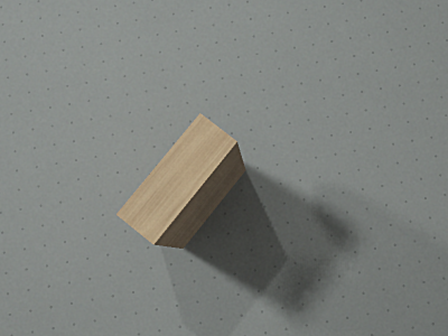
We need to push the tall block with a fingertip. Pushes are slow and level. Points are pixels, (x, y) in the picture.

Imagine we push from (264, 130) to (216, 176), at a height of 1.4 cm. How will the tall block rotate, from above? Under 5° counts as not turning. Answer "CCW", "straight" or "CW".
straight
